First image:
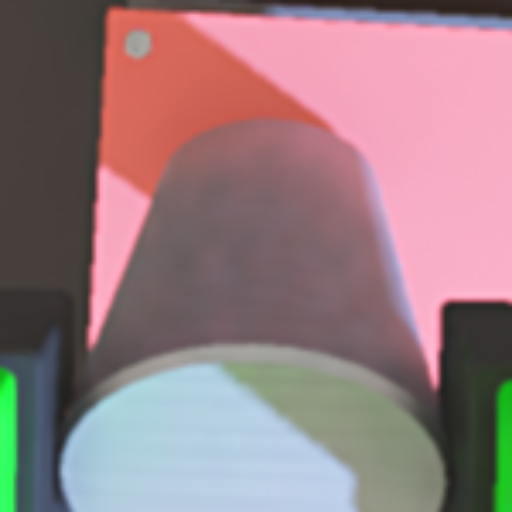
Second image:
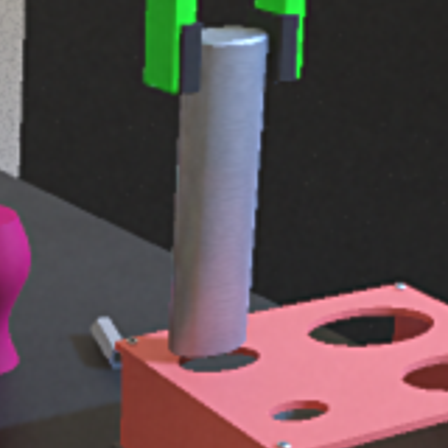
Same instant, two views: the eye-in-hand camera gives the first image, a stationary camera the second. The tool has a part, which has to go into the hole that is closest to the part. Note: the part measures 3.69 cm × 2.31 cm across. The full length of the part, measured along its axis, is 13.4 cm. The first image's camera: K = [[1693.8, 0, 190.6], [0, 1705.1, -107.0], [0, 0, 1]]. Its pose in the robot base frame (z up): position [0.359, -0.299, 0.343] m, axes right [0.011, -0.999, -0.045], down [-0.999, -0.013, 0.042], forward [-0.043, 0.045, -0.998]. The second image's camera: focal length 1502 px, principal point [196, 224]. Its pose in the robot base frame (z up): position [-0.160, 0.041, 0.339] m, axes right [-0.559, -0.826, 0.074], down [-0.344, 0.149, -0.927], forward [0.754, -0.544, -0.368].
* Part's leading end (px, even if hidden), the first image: [269, 185]
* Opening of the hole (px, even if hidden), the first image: [267, 238]
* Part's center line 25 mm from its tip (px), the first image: [267, 217]
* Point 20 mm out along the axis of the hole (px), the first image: [267, 259]
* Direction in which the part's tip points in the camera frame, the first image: [0.06, -0.02, 1.00]
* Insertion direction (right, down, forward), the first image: [0.04, 0.03, 1.00]
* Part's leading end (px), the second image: [207, 345]
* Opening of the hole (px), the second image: [219, 359]
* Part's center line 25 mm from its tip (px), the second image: [210, 290]
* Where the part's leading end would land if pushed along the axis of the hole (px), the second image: [206, 351]
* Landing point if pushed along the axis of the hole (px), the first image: [269, 183]

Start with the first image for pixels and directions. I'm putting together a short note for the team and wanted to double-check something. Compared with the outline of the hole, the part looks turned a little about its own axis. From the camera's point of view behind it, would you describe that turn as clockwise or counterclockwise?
Counterclockwise

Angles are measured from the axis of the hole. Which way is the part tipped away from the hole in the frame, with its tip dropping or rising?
rising

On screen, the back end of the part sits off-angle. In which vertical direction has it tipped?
Down

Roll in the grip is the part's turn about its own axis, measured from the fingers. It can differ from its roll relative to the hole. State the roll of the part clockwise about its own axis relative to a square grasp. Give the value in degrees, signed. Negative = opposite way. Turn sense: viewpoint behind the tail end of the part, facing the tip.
0

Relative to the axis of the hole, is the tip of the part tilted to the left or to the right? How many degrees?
1° right

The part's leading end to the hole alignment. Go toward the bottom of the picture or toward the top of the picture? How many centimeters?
0.92 cm down

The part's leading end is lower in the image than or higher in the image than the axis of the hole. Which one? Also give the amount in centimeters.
0.92 cm higher

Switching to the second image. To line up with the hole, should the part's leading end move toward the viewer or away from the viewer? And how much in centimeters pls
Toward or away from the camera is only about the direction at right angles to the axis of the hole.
0.76 cm toward

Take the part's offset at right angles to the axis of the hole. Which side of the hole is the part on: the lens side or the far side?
the far side
